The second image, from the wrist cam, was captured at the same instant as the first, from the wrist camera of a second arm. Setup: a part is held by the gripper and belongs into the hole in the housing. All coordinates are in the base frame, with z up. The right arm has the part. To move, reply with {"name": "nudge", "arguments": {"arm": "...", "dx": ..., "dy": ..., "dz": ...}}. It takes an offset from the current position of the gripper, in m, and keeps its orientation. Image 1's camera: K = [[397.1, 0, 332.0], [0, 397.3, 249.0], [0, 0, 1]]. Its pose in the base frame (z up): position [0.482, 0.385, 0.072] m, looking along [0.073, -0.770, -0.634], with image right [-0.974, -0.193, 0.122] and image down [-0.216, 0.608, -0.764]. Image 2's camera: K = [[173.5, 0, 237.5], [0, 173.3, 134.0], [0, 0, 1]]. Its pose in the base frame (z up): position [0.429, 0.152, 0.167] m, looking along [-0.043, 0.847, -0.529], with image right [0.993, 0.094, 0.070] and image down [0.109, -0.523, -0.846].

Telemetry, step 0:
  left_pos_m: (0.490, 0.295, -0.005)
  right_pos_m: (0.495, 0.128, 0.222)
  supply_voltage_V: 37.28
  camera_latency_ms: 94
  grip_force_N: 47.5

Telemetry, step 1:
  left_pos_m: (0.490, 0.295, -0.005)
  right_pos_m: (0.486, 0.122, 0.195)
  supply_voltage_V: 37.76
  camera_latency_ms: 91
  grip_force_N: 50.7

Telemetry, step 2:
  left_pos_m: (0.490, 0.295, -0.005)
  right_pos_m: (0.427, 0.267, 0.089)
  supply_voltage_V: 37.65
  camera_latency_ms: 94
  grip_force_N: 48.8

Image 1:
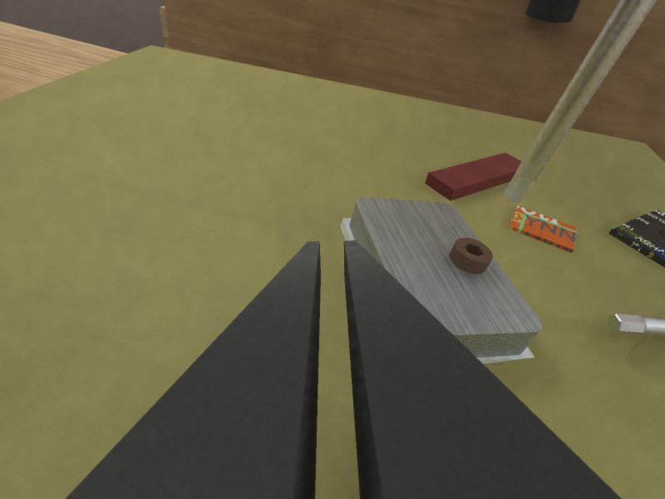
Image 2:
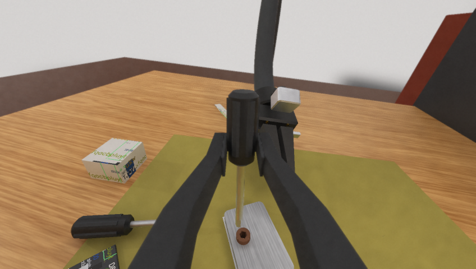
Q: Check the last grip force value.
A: 48.8 N
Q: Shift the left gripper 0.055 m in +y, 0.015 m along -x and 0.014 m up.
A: {"name": "nudge", "arguments": {"arm": "left", "dx": -0.015, "dy": 0.055, "dz": 0.014}}
